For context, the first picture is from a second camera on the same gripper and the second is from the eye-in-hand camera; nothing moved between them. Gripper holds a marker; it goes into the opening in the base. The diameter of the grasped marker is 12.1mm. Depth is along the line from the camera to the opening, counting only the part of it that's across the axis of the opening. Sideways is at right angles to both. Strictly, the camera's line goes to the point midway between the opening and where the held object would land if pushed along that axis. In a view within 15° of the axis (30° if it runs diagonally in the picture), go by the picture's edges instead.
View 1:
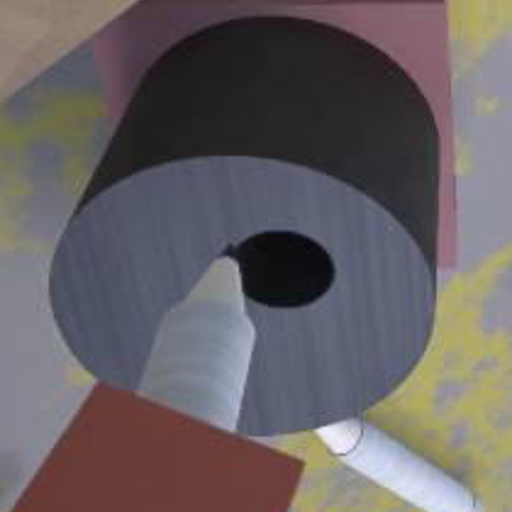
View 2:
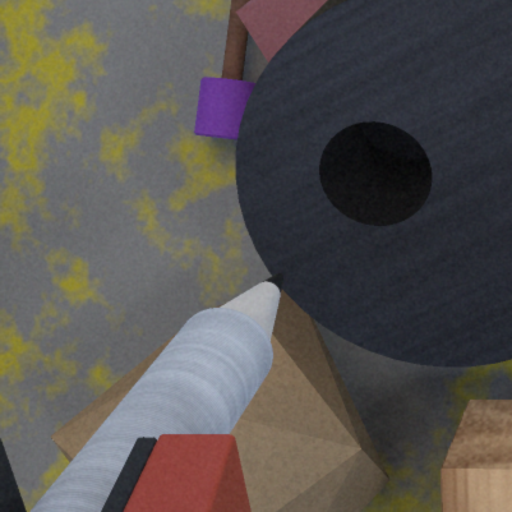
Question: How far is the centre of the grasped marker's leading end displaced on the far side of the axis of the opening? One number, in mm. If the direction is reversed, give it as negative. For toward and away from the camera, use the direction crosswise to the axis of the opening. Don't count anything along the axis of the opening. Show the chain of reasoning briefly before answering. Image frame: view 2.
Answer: View 2: leading end at (279, 276), opening at (375, 174)
View 1: leading end at (230, 247), opening at (282, 270)
Let g be the gap along the axis, d the offset away from view 2's camera, and s the offset to the right in view 2
s ≈ -5.0 mm
In view 2 it looks 19.1 mm out along the axis: 0.42 g + 0.91 d + 0.03 s = 19.1
In view 1 it looks -2.1 mm out along the axis: 0.64 g - 0.51 d + 0.57 s = -2.1
Solving: g = 13.2 mm, d = 15.1 mm
Answer: 15.1
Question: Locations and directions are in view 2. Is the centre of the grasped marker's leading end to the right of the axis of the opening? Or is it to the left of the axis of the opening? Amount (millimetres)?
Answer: Left, 5.0 mm
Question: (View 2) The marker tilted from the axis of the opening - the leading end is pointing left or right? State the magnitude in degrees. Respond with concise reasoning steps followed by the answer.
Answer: Leading end at (279, 276)
30 mm back along its center line: (195, 392)
If it were straight, that would be at (210, 393)
The difference has a component of 14.0 px left
At about 8.58 px/mm, that's 14.0 / 8.58 = 1.6 mm
Its rear end leans asin(1.6 / 30) = 3° that way, so its leading end points right
Answer: Right, 3 degrees
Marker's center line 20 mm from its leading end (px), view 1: (207, 332)
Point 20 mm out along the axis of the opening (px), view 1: (264, 353)
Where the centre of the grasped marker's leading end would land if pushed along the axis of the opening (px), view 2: (302, 237)
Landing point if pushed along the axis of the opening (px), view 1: (245, 196)
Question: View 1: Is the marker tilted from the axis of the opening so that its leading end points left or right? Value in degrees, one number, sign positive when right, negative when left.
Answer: -1
